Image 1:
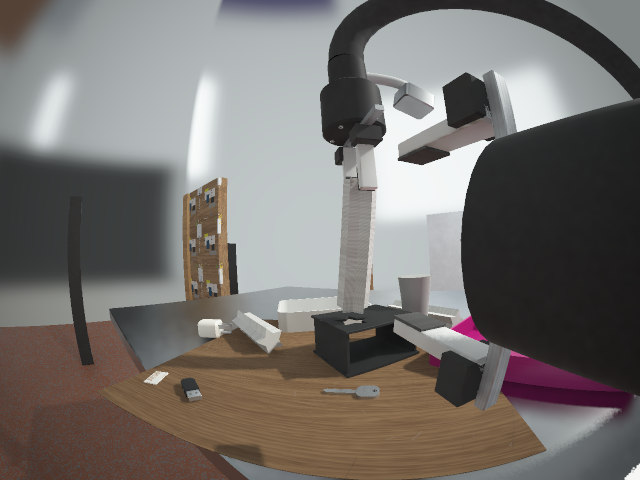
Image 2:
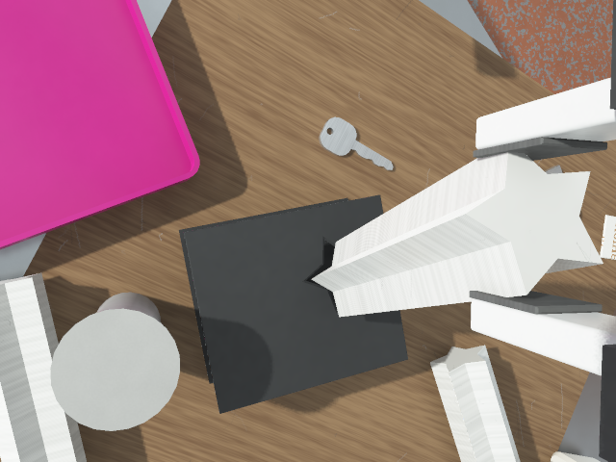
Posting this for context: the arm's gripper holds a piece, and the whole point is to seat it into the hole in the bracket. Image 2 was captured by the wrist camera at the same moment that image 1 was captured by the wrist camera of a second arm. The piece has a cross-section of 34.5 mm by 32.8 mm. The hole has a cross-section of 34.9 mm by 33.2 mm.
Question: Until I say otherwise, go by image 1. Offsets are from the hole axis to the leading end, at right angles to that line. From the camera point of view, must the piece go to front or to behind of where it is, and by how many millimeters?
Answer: To front, 2 mm
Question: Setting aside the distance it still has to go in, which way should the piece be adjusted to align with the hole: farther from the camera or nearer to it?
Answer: Nearer
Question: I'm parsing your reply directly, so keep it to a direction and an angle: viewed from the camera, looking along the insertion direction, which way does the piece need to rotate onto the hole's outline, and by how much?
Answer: counterclockwise 12°
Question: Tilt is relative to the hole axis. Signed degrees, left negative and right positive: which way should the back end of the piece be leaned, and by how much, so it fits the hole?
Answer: -7°
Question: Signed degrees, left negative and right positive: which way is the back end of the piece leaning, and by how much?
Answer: +7°
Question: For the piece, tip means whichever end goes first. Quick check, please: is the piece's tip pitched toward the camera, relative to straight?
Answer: No
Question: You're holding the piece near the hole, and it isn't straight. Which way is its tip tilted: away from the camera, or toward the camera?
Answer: away
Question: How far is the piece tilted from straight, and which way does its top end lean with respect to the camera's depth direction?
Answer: 11 degrees, top end toward the camera
